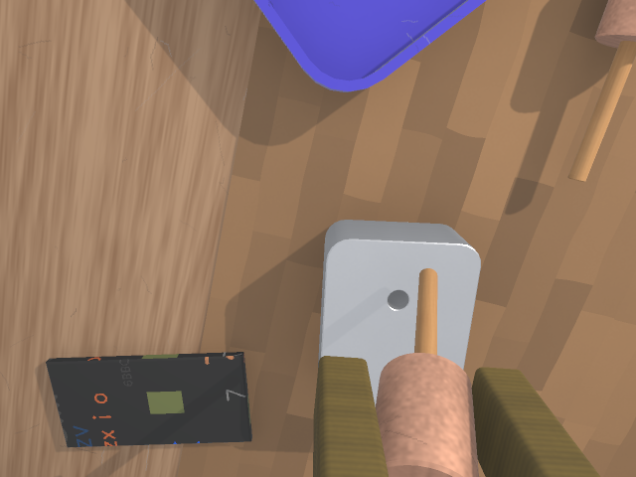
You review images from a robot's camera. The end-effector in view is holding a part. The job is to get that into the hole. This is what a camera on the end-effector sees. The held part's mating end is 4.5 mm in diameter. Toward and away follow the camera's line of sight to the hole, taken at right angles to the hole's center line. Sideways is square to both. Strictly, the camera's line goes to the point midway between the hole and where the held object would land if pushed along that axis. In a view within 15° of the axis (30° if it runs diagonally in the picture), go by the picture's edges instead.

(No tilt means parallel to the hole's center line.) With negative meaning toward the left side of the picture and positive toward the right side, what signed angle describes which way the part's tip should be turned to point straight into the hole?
-18°
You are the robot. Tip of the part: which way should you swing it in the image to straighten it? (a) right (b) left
b
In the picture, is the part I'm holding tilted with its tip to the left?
No
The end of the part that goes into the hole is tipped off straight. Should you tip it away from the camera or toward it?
away
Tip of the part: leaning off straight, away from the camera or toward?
Toward
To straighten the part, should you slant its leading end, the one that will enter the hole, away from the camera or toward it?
away
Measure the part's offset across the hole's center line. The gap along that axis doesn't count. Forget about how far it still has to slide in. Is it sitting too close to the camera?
Yes
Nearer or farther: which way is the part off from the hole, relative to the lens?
Nearer
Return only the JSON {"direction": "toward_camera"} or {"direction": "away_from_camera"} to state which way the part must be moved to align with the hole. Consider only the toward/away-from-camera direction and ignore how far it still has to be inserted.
{"direction": "away_from_camera"}
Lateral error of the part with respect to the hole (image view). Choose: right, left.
Right
